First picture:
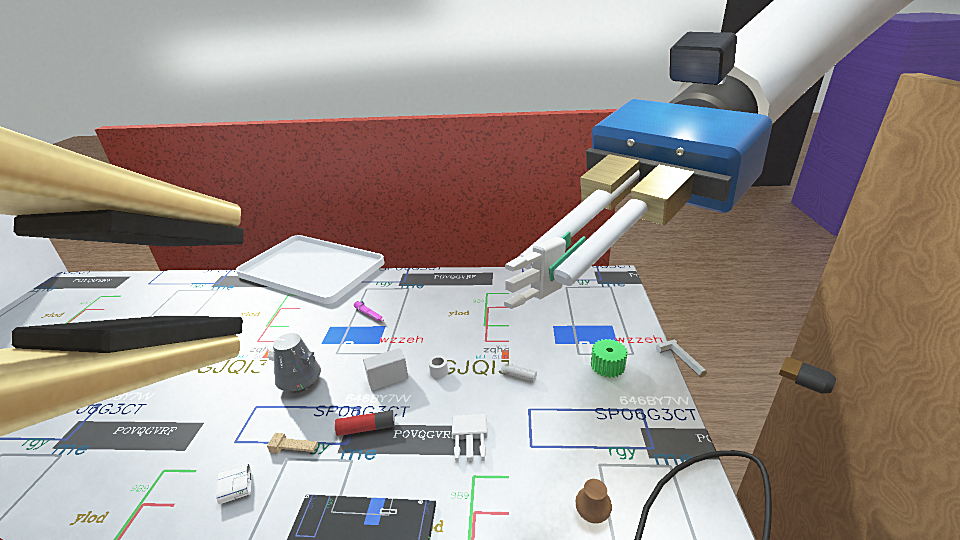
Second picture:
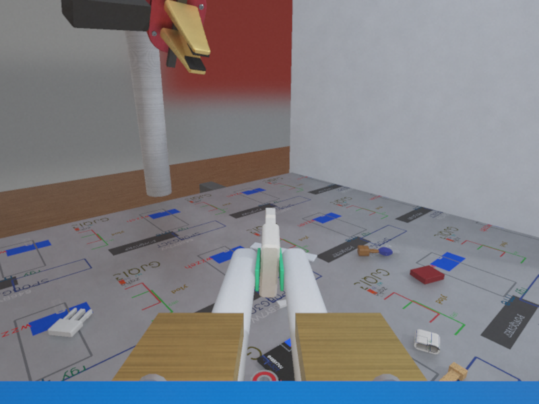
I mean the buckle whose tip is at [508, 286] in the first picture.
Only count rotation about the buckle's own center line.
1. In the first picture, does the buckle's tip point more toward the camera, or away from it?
toward
